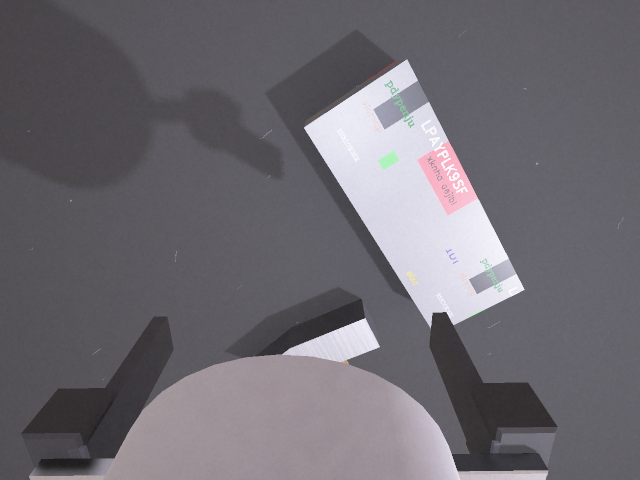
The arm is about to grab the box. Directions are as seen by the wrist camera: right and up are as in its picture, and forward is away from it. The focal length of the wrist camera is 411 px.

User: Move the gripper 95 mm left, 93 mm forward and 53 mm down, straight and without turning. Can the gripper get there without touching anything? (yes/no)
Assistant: yes

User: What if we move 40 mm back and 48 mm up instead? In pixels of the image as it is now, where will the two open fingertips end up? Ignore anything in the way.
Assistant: [125, 207] and [464, 202]

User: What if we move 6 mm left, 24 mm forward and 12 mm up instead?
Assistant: [177, 295] and [404, 291]

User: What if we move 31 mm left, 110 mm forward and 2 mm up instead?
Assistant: [184, 293] and [341, 291]
